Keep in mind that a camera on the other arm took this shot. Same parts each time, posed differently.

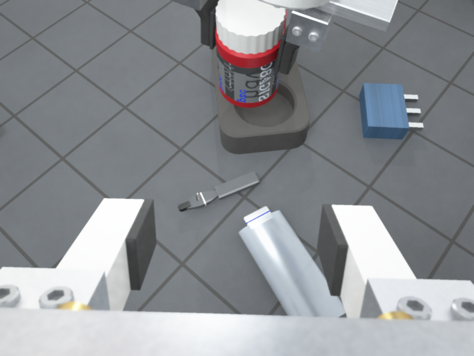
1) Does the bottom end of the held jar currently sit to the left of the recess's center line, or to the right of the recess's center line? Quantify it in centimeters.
Left, 1.11 cm
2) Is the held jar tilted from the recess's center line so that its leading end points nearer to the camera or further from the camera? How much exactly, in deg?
Further, 2.4 degrees
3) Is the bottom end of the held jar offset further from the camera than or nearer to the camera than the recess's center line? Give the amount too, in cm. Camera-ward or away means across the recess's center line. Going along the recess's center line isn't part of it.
Further, 0.30 cm
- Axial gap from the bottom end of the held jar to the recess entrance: 1.08 cm

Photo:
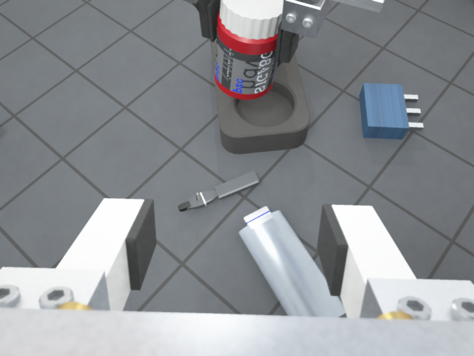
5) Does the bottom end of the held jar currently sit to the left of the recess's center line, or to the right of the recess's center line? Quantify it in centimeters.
Left, 1.42 cm
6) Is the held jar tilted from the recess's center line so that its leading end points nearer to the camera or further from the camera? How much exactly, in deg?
Nearer, 2.4 degrees
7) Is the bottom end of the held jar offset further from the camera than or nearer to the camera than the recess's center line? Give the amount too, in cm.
Further, 0.60 cm
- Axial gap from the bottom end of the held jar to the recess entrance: 1.32 cm

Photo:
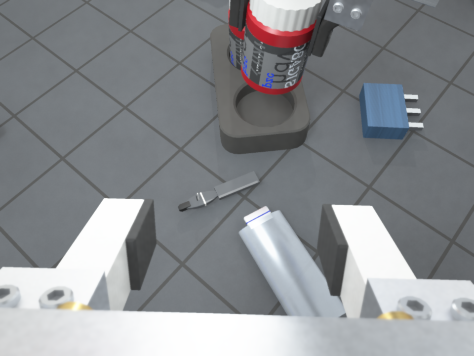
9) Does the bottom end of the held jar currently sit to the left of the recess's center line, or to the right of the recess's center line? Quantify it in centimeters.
Right, 0.26 cm
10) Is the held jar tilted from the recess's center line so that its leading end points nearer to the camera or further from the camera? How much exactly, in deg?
Nearer, 1.0 degrees
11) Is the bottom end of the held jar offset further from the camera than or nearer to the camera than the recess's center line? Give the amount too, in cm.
Further, 0.22 cm
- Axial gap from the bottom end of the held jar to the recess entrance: 2.35 cm

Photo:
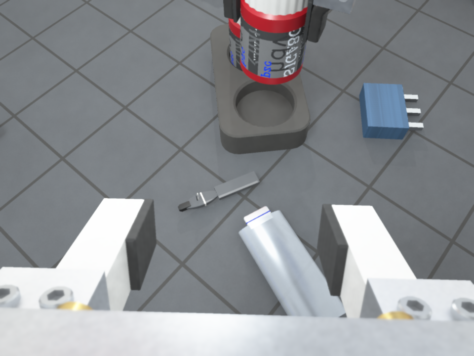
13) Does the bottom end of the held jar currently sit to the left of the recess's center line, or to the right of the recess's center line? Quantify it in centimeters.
Right, 0.21 cm
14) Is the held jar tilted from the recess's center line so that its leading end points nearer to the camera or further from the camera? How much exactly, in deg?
Nearer, 3.8 degrees
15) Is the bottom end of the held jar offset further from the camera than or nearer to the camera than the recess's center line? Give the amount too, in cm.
Further, 0.59 cm
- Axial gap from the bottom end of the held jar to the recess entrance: 2.67 cm

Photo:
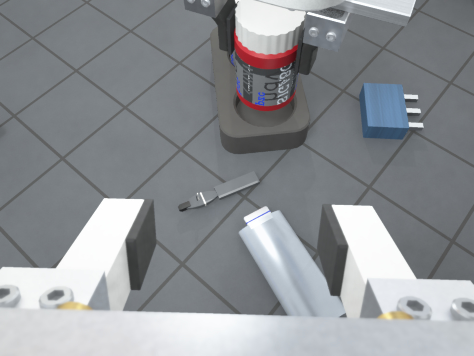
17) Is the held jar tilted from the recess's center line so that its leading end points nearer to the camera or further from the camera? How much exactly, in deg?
0.0 degrees
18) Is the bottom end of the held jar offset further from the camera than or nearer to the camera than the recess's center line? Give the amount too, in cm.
Nearer, 0.02 cm
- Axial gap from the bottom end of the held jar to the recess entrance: 1.12 cm

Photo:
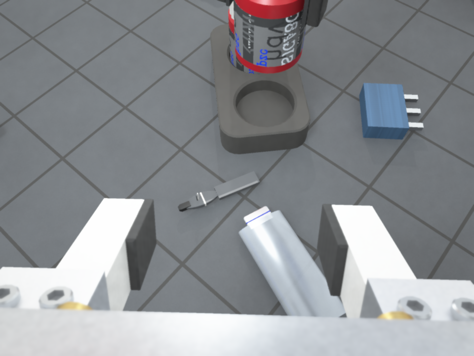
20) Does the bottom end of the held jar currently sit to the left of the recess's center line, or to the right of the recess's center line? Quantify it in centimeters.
0.00 cm
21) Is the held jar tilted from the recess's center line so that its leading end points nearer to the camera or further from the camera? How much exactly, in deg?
0.0 degrees
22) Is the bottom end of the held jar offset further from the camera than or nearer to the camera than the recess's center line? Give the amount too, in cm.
0.00 cm
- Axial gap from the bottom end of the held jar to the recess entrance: 4.29 cm

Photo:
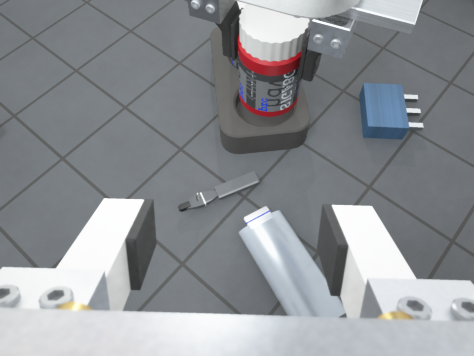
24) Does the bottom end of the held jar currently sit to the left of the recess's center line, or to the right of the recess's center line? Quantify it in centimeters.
Right, 0.20 cm
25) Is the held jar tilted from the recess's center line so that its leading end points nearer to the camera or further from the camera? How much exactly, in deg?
0.0 degrees
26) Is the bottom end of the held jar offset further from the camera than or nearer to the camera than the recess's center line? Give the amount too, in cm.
Nearer, 0.25 cm
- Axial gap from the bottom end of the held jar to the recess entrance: 0.90 cm

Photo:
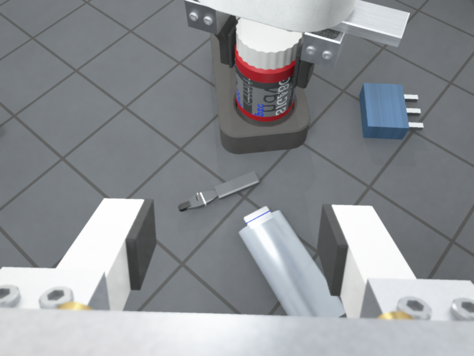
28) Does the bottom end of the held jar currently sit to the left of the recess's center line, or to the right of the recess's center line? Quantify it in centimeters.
Left, 0.02 cm
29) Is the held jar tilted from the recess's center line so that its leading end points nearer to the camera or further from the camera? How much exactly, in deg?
Further, 0.1 degrees
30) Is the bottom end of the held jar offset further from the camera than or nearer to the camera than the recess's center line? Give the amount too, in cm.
Further, 0.04 cm
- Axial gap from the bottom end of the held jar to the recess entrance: 0.02 cm
